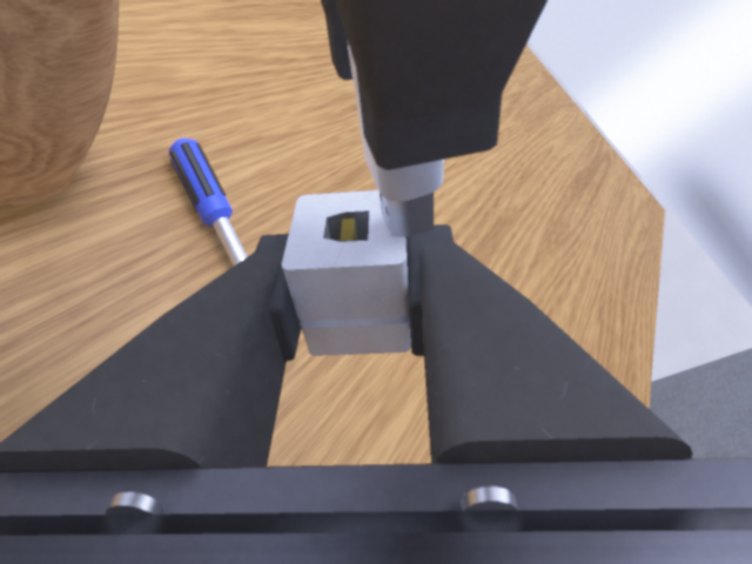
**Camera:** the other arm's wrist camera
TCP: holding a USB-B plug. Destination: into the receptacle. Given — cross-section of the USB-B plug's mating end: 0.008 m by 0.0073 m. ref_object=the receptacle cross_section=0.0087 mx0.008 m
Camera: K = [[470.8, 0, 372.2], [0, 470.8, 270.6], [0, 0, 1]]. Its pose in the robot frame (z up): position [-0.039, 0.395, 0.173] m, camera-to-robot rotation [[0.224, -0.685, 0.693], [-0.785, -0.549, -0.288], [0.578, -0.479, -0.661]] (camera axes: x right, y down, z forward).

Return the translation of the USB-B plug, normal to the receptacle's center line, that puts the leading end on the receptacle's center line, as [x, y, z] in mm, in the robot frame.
[-1.8, 7.8, -7.0]
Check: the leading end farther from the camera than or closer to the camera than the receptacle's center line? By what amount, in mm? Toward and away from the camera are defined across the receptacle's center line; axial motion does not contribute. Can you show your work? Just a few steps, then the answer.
Leading end at x=406, y=219, receptacle at x=346, y=226
Gap along the axis ≈ 1.0 mm
Pushed straight in, it lands at x=406, y=223
Its miss has a component of 4.4 px closer to the camera
Scale that way ≈ 3.46 px/mm
Offset = 4.4 / 3.46 = 1.3 mm
Answer: Closer, 1.3 mm
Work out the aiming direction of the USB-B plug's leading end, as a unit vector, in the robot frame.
[0.21, -0.62, -0.75]
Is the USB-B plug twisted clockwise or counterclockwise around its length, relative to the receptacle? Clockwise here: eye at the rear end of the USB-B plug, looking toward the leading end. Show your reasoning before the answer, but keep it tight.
Across its leading end, its midline runs from x=386, y=225 to x=425, y=213
Matched to the receptacle, that would run from x=385, y=220 to x=426, y=218
So it's rolled about 17° counterclockwise
Answer: Counterclockwise
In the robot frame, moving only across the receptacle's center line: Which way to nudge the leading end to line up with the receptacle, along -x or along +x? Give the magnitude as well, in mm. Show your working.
Move right ≈ -10.6 mm, along [0.29, -0.71, 0.64]
Move farther from the camera ≈ 1.3 mm, along [0.96, 0.21, -0.19]
x: -10.6 × 0.29 + 1.3 × 0.96 = -1.8 mm
Answer: -x, 1.8 mm
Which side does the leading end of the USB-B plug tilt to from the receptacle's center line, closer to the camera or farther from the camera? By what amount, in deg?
Farther, 13 deg
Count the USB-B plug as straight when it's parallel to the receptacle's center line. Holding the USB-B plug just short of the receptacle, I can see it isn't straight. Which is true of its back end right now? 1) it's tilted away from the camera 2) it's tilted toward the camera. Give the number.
2
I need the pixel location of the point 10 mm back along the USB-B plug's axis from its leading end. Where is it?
x=403, y=178
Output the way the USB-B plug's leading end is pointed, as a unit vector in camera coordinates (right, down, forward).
[0.10, 0.56, 0.83]
